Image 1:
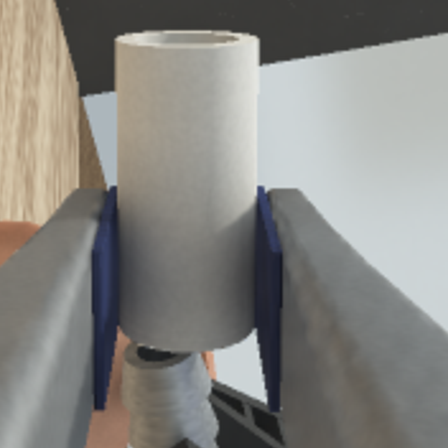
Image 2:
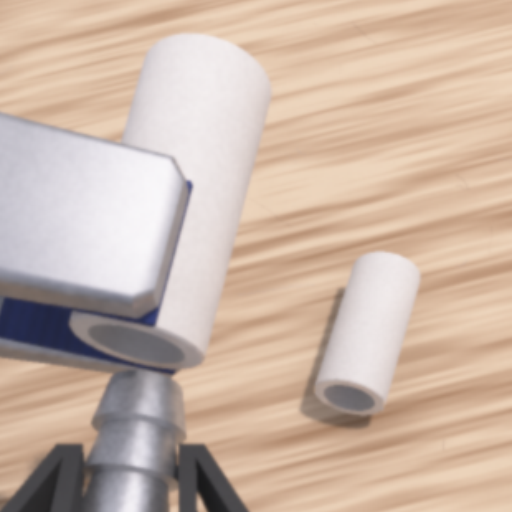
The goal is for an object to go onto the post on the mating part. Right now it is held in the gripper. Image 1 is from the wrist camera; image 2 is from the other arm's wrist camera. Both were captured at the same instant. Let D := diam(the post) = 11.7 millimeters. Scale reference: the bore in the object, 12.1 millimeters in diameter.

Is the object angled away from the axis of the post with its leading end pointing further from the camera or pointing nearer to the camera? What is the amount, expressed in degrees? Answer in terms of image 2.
9° further
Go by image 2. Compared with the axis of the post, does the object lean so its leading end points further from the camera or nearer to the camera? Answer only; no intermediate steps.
Further
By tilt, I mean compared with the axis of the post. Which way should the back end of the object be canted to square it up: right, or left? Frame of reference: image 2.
It should be canted left.
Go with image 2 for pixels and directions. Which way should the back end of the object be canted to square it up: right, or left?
It should be canted left.
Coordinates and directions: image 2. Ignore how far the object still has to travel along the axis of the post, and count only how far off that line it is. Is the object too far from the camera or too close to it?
Too close to the camera, by 3.6 mm.
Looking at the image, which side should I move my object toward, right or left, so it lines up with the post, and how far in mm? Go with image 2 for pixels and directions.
Right, 2.0 mm
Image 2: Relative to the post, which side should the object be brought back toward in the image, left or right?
Right
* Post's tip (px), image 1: (159, 349)
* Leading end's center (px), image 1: (186, 325)
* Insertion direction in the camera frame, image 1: [0.15, 0.95, 0.28]
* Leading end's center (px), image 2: (136, 344)
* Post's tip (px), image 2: (146, 386)
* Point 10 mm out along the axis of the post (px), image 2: (158, 314)
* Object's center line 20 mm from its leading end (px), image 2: (177, 193)
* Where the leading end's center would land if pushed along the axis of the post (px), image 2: (131, 371)
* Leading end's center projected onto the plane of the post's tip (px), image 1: (190, 350)
